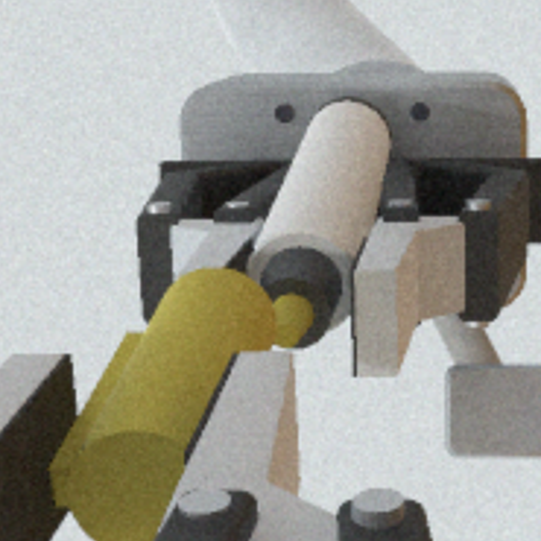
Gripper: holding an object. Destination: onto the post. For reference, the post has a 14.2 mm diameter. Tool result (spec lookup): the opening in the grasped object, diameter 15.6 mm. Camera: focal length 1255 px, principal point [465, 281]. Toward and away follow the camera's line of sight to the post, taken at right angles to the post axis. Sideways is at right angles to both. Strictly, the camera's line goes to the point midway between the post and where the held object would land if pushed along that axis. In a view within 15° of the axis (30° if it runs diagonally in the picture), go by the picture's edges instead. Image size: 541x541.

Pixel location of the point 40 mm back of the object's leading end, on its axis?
[157, 463]
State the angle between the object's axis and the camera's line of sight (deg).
28 degrees
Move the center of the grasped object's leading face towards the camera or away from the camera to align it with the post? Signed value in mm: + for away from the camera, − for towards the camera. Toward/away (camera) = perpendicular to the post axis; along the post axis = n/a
3
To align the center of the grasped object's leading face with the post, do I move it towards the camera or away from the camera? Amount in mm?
away, 3 mm
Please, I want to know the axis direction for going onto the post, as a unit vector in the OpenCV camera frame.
[0.00, -0.37, 0.93]
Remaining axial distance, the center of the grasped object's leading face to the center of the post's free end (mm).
9 mm
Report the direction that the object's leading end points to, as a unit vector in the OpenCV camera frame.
[0.00, -0.40, 0.92]
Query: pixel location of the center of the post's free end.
[285, 336]
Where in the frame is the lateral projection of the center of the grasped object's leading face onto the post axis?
[277, 360]
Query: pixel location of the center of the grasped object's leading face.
[218, 320]
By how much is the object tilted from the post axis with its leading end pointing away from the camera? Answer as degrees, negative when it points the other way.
-2
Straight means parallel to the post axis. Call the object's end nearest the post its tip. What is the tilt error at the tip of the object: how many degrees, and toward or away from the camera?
2° toward the camera
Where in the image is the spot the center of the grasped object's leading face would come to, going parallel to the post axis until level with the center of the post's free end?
[229, 297]
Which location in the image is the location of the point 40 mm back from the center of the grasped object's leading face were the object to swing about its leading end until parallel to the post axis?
[157, 453]
